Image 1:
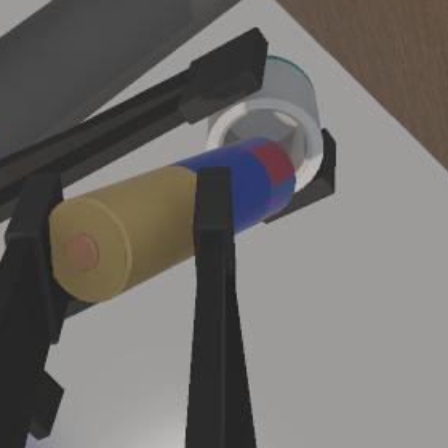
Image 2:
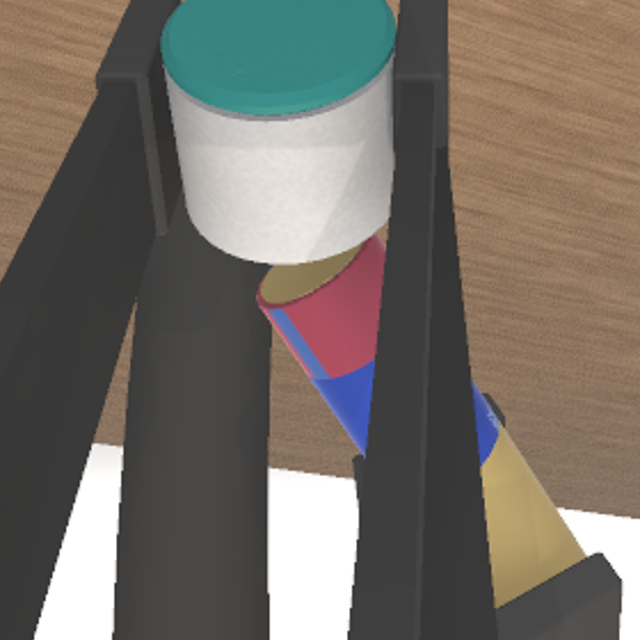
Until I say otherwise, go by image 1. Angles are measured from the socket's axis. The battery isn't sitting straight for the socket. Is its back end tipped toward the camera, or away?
Toward
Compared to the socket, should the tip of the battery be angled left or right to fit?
Left.
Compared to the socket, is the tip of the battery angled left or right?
Right.
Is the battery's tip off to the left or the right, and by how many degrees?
The right, 27.1°
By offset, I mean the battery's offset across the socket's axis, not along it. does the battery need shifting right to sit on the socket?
yes
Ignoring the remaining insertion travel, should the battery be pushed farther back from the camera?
Yes.
